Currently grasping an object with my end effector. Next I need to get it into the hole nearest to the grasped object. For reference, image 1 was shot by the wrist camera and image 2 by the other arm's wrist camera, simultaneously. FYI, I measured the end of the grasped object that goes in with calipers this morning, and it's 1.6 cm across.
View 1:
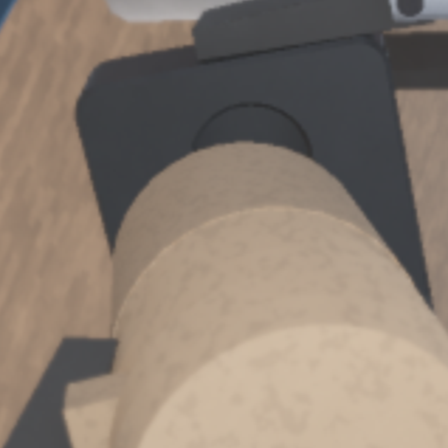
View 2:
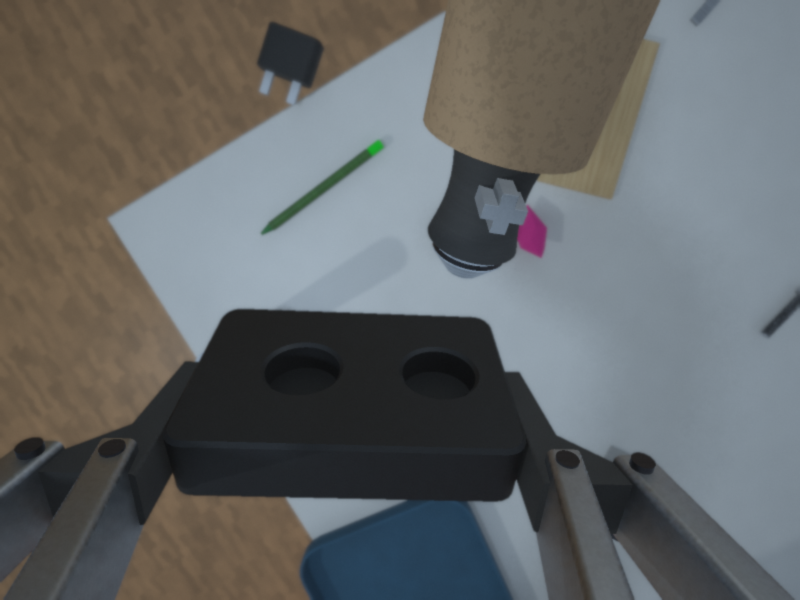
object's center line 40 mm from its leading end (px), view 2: (522, 81)
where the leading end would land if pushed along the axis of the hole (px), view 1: (232, 149)
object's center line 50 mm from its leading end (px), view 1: (259, 317)
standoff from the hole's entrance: 28 mm
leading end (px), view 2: (462, 267)

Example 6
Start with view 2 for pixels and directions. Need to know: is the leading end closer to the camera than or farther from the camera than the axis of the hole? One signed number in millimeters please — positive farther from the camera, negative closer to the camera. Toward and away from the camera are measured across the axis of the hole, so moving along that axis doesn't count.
3

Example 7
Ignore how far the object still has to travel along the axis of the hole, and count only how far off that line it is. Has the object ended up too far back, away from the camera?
Yes
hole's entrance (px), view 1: (251, 161)
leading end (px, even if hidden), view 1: (226, 212)

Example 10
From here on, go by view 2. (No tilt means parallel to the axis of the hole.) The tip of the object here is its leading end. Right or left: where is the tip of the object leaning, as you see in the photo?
left

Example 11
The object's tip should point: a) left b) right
b

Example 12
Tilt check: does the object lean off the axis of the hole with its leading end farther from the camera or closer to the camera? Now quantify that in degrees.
farther, 6°

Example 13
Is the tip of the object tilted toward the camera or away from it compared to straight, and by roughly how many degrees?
Away from the camera, 6°

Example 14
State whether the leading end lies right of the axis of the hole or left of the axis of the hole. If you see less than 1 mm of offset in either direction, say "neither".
right

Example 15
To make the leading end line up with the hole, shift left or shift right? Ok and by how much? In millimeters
left, 2 mm
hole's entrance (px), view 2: (439, 371)
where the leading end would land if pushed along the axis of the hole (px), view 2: (448, 365)
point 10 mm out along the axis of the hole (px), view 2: (443, 338)
